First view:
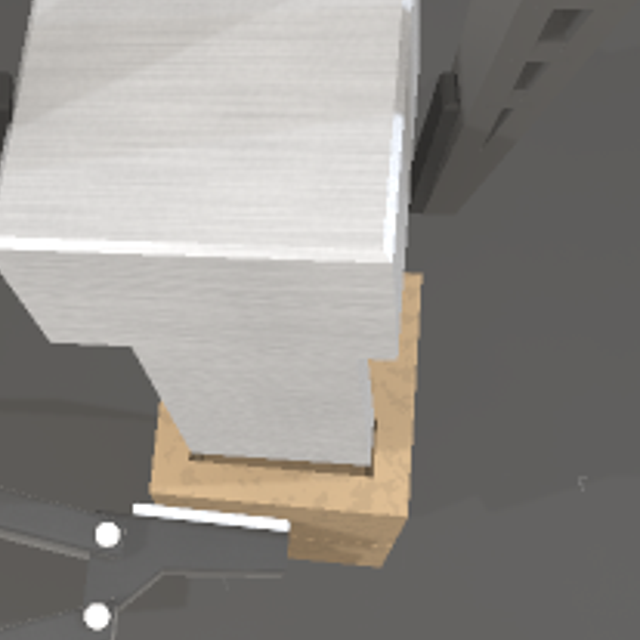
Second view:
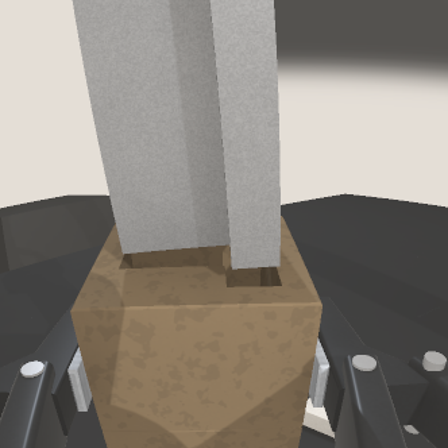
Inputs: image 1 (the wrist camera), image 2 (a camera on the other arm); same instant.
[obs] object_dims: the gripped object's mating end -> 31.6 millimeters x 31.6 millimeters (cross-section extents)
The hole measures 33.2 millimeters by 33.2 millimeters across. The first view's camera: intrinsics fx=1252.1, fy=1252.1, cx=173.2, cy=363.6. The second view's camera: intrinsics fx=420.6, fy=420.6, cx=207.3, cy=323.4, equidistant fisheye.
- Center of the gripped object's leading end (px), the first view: [288, 375]
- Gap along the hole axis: 4.7 mm
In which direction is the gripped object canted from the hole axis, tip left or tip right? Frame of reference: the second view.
Right
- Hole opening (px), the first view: [288, 380]
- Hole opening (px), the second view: [197, 251]
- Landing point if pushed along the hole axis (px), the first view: [288, 382]
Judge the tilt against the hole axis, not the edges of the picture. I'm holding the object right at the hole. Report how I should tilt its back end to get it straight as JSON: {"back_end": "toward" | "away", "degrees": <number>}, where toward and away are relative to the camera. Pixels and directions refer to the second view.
{"back_end": "away", "degrees": 6.2}
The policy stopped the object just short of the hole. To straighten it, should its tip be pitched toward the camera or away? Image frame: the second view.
Its tip should be pitched toward the camera.
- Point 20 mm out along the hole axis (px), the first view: [288, 347]
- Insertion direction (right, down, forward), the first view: [0.08, 0.30, 0.95]
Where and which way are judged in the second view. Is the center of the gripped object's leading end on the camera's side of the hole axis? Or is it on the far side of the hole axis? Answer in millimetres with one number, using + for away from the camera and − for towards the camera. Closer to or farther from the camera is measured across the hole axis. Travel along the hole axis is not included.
0.0
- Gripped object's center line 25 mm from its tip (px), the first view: [273, 320]
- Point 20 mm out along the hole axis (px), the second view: [193, 164]
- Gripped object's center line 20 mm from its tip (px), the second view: [187, 144]
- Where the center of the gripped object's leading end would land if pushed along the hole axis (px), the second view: [198, 251]
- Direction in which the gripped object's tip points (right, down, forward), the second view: [0.09, 0.75, 0.65]
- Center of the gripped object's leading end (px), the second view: [198, 231]
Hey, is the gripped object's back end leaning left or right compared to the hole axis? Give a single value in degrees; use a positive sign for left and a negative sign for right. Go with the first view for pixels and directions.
6.0
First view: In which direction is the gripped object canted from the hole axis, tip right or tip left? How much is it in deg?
6.0 deg right
